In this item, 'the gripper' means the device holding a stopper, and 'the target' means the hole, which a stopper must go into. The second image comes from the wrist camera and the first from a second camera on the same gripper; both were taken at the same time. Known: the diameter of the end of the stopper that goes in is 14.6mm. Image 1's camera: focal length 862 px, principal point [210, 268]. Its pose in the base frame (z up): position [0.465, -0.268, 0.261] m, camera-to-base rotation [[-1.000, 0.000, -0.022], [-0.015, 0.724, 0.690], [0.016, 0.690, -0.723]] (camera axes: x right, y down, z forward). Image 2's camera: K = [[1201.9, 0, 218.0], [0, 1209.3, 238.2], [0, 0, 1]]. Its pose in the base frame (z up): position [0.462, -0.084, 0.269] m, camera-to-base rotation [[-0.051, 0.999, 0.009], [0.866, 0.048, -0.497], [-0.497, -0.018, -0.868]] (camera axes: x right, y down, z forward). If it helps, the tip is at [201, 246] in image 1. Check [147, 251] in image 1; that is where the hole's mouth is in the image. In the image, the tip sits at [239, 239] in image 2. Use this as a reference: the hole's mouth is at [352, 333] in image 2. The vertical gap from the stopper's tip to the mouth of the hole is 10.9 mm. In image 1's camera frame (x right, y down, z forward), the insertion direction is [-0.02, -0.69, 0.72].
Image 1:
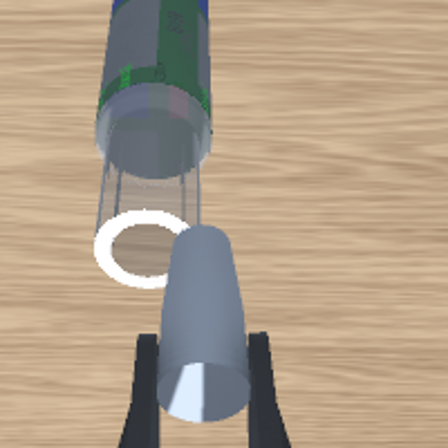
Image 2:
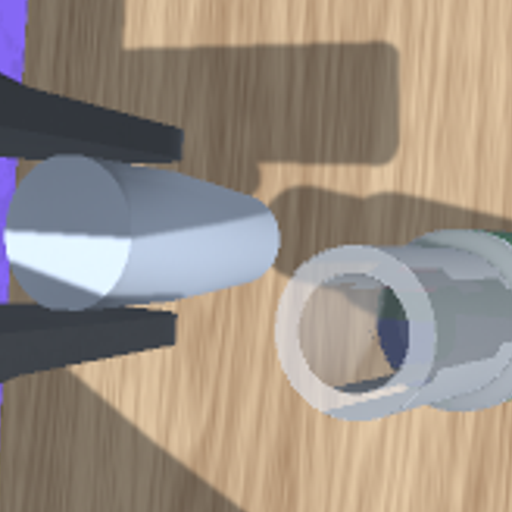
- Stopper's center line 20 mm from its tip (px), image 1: [202, 322]
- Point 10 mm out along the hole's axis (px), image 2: [319, 337]
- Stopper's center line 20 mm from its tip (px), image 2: [152, 236]
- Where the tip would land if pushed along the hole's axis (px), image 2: [279, 240]
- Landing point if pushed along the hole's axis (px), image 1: [201, 210]

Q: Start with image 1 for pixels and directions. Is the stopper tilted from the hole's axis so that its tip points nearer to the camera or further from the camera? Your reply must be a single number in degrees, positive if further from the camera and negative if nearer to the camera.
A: 0

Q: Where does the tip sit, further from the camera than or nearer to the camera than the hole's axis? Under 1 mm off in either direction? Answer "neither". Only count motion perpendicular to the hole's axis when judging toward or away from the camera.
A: Nearer

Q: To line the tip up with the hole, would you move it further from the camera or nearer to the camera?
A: Further

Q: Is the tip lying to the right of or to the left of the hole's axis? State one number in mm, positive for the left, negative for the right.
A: -10.9
